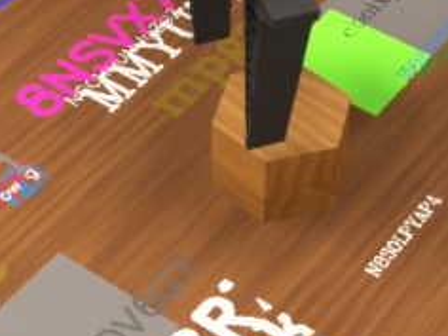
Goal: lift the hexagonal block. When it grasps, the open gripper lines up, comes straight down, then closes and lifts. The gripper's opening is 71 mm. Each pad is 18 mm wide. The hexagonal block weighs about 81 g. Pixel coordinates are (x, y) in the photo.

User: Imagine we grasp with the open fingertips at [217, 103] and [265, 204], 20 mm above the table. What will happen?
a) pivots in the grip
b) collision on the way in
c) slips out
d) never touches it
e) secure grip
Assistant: e
